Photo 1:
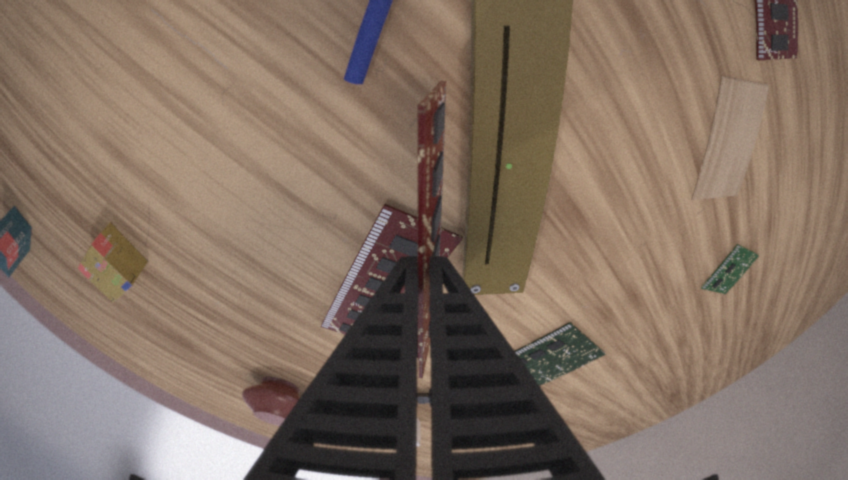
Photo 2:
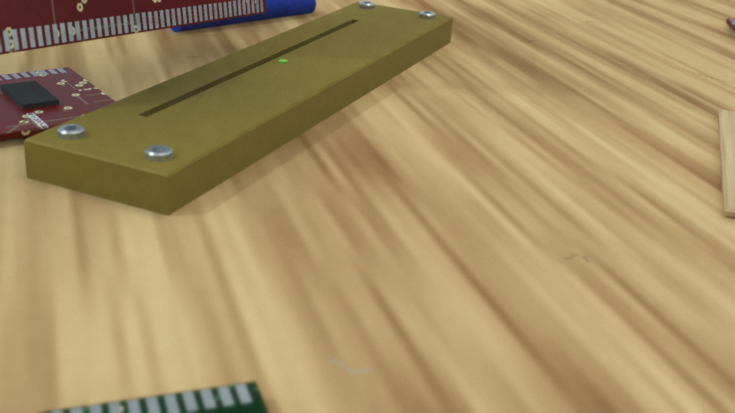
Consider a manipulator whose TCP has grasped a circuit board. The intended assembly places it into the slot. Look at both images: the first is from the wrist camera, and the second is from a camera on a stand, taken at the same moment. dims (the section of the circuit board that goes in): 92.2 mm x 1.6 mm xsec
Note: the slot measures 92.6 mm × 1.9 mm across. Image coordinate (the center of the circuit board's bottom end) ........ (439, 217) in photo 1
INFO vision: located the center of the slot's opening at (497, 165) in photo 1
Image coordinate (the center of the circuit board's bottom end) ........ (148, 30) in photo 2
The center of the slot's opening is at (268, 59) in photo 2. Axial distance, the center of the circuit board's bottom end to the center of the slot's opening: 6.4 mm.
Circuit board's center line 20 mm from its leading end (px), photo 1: (429, 252)
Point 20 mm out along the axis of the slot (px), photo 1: (510, 198)
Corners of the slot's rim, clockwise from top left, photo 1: (503, 31), (509, 32), (489, 260), (485, 260)
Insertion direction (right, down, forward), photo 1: [0.00, -0.65, 0.76]
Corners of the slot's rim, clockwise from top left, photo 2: (144, 112), (349, 20), (356, 22), (152, 114)
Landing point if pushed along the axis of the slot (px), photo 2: (149, 60)
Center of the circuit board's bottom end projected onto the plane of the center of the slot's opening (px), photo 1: (438, 206)
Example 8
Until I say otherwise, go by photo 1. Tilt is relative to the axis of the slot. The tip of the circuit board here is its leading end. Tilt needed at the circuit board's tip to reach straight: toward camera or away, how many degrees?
Toward, 8°
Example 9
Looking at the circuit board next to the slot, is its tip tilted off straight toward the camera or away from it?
Its tip is tilted off away from the camera.
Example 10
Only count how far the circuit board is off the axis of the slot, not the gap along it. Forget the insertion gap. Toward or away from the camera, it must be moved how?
Toward the camera
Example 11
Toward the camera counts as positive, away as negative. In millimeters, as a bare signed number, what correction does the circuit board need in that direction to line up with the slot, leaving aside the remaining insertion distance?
12
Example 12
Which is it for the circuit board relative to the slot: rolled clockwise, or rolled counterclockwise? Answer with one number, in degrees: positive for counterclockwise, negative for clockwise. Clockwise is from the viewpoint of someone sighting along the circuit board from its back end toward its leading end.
-2
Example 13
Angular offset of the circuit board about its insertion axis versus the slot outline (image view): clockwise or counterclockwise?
clockwise
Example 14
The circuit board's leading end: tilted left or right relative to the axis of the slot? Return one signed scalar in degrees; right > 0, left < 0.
+8
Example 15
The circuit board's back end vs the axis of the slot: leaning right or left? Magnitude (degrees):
Left, 8 degrees
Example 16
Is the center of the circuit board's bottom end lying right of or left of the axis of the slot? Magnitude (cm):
Left, 2.3 cm
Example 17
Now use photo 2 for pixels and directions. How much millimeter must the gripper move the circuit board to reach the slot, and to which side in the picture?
26 mm to the right
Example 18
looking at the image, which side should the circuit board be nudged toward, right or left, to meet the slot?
right
